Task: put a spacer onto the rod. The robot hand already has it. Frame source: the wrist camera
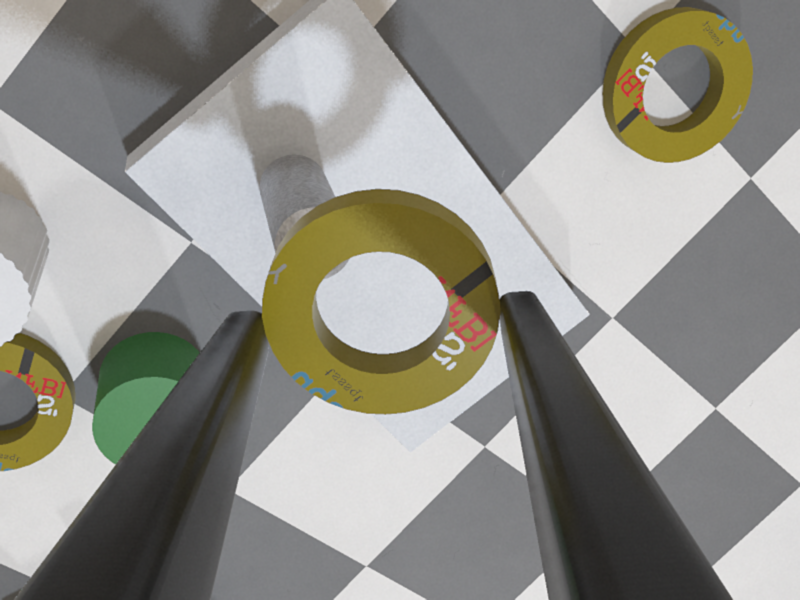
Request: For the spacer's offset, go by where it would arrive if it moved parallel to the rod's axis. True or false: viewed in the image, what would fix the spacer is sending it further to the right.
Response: False

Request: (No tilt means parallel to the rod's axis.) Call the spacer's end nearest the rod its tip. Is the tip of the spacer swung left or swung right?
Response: It's swung right.

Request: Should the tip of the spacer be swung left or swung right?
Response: It should be swung left.
